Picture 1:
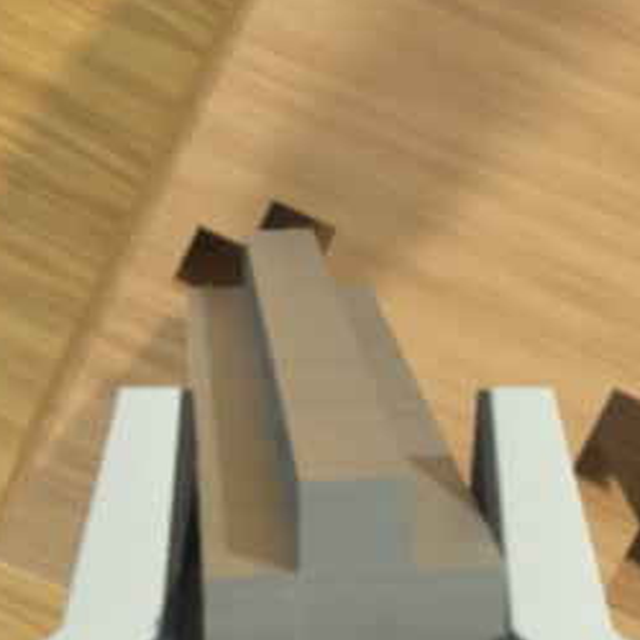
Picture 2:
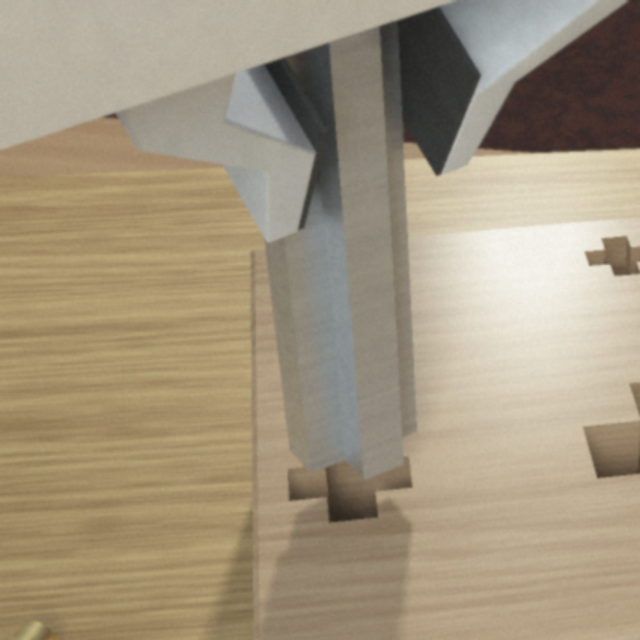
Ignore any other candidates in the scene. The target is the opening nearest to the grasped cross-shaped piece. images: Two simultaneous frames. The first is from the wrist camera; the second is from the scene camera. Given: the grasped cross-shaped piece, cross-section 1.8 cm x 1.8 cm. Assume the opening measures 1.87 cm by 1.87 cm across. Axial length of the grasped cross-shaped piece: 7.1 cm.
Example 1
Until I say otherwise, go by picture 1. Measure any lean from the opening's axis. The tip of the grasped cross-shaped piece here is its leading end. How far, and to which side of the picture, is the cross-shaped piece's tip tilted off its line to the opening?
3° to the left

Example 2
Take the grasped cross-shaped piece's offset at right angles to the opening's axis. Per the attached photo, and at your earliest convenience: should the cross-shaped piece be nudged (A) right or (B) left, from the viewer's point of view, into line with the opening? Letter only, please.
B

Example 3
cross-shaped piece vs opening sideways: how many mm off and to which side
1.2 mm, right

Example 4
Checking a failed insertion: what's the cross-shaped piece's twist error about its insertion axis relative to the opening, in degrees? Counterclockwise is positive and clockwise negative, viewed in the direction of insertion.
26°

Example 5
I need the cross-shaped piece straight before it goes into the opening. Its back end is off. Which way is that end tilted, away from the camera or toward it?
Toward the camera.

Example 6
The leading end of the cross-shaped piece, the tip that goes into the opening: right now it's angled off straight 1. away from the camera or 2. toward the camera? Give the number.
1
